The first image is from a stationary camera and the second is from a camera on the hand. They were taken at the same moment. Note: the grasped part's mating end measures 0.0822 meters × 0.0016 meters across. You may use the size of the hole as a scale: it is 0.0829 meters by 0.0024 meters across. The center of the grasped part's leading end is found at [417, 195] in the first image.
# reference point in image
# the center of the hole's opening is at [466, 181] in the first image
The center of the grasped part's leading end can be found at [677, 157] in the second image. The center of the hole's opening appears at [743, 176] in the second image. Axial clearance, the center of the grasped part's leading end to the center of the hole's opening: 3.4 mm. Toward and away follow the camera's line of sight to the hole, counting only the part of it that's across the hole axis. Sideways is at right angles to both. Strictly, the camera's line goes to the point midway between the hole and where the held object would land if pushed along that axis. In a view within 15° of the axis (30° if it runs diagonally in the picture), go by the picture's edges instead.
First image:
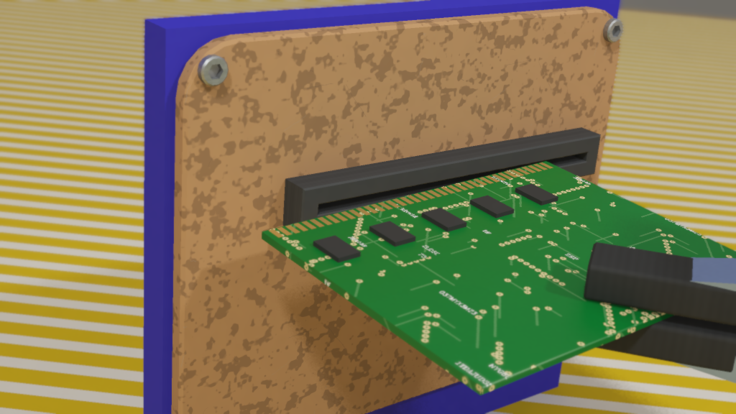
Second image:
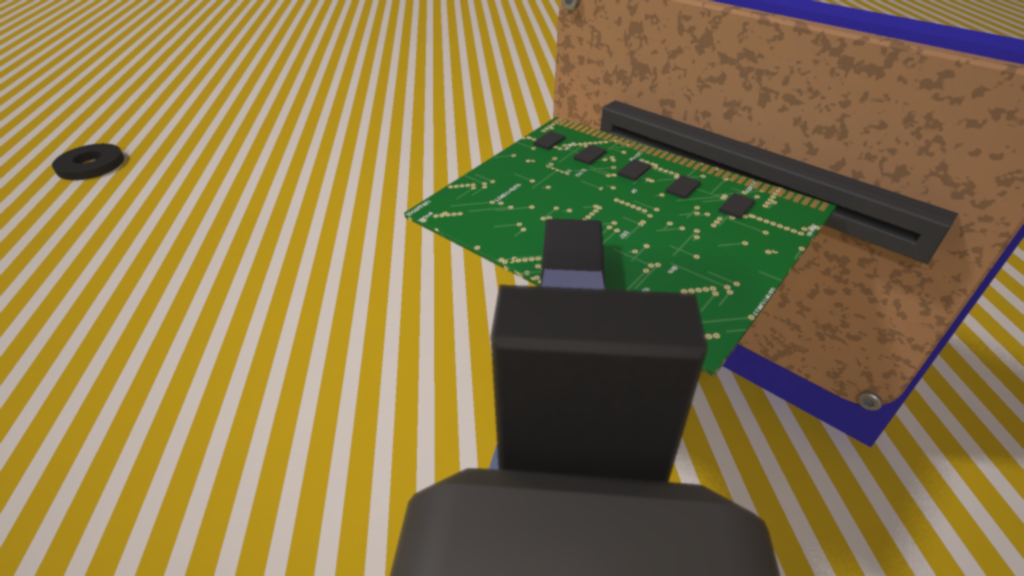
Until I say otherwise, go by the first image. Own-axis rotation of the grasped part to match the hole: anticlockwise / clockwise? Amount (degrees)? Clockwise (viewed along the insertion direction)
1° clockwise
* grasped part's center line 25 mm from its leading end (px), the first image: [497, 240]
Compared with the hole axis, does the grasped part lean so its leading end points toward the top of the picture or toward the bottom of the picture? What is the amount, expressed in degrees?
2° up
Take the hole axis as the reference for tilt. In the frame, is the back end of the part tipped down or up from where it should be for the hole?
down
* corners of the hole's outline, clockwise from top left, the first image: [323, 203], [585, 153], [583, 162], [323, 214]
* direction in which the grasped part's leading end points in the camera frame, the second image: [0.64, -0.54, 0.54]
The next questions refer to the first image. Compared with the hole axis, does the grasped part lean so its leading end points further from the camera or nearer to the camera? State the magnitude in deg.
3° nearer
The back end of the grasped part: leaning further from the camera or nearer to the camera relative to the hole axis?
further
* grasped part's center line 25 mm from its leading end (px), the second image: [628, 199]
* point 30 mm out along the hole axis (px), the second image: [685, 225]
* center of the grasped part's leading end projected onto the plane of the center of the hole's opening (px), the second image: [683, 153]
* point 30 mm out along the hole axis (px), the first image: [560, 225]
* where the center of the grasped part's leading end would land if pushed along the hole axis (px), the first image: [407, 190]
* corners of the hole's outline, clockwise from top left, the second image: [615, 125], [914, 232], [909, 241], [614, 133]
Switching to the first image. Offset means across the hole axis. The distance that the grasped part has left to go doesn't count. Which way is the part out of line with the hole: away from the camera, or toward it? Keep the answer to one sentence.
It is out of line toward the camera.
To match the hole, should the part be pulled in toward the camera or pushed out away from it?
Pushed out
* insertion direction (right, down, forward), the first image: [-0.60, -0.33, 0.73]
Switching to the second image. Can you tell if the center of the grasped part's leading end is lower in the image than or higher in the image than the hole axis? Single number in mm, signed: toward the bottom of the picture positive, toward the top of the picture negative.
-14.7
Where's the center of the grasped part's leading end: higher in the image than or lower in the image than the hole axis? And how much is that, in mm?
14.7 mm higher
